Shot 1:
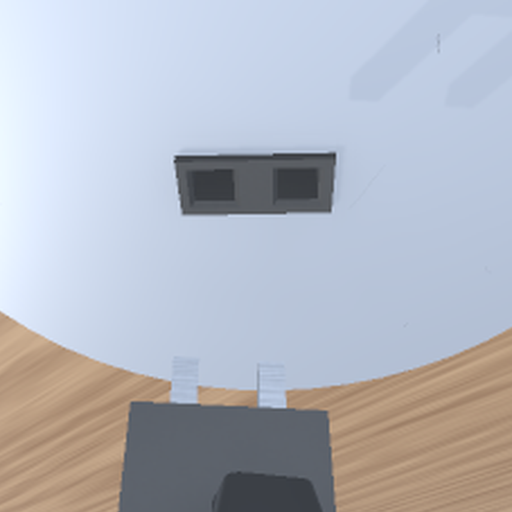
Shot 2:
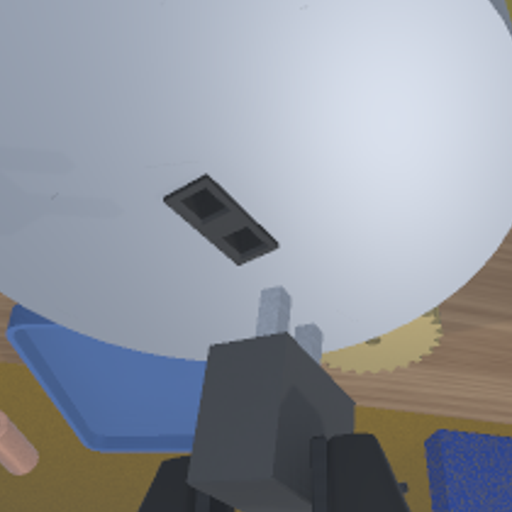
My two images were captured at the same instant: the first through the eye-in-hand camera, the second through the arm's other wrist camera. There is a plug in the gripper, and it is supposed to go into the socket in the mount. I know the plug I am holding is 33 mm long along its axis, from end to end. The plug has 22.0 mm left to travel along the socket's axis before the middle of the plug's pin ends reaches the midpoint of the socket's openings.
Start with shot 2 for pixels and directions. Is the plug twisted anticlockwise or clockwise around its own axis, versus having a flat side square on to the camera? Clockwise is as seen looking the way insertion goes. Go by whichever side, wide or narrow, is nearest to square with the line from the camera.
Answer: Anticlockwise
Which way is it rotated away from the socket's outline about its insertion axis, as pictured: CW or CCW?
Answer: CW
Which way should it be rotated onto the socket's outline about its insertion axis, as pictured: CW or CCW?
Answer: CCW
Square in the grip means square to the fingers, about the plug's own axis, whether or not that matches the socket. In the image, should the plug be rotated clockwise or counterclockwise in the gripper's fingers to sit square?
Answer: clockwise
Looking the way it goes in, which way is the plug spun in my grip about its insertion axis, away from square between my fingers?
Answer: Counterclockwise
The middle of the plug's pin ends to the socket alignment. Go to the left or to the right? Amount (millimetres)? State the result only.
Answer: 13 mm left
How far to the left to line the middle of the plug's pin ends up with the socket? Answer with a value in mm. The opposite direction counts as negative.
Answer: 13
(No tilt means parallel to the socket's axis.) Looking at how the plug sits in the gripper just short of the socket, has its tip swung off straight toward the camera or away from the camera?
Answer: Its tip has swung 3.5° toward the camera.
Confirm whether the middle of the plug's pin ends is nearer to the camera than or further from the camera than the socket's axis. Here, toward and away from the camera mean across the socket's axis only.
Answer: Nearer
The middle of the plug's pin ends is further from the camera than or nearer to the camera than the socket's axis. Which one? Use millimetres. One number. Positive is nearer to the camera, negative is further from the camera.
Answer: 4
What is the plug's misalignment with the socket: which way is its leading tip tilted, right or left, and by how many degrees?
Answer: Right, 5.3 degrees
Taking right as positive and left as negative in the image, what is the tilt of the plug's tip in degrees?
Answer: 5.3°
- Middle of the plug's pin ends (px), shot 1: (228, 367)
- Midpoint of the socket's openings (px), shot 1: (255, 188)
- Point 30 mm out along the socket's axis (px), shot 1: (256, 364)
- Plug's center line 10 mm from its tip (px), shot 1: (227, 424)
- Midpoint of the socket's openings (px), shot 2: (223, 226)
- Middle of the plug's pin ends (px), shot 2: (293, 312)
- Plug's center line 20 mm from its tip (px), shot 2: (282, 425)
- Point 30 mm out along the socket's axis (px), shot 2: (215, 365)
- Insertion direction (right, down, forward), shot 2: [0.00, -0.87, 0.50]
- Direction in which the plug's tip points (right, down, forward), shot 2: [0.09, -0.89, 0.44]
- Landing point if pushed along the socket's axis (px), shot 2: (292, 213)
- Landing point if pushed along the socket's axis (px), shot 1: (230, 249)
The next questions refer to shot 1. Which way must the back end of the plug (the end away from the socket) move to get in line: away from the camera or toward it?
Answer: Away from the camera
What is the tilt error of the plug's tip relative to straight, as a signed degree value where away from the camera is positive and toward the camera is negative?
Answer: +6.4°
